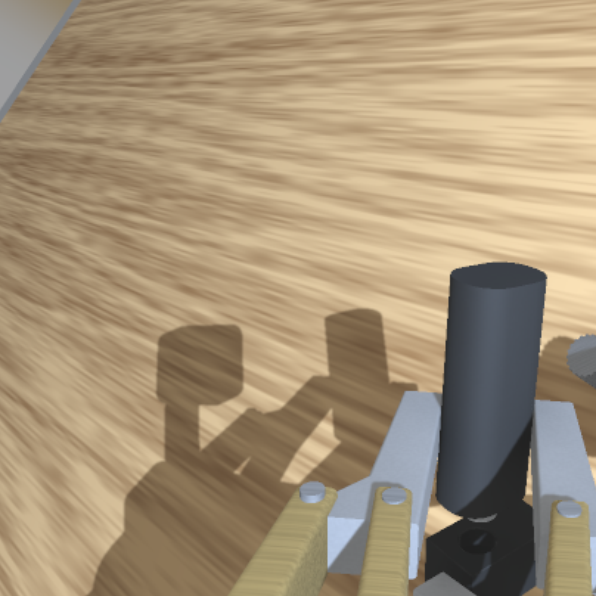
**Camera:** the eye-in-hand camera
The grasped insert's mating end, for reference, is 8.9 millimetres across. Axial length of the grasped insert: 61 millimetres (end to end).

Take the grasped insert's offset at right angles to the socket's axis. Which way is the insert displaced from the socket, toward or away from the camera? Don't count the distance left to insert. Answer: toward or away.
toward
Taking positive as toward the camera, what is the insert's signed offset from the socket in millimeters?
+3.6 mm
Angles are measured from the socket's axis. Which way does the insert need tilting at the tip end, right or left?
Right
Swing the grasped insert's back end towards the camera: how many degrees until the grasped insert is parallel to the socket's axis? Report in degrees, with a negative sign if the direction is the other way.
3
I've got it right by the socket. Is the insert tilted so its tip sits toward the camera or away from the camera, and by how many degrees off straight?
Tip toward the camera, 3°
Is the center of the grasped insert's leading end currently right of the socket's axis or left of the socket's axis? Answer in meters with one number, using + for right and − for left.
0.0002
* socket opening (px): (477, 540)
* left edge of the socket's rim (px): (458, 539)
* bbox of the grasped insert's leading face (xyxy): [462, 501, 496, 522]
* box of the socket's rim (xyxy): [458, 527, 496, 553]
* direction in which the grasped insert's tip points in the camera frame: [-0.07, 0.97, 0.24]
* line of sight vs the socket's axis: 51 degrees
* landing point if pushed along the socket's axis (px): (478, 549)
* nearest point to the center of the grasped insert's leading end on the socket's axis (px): (478, 502)
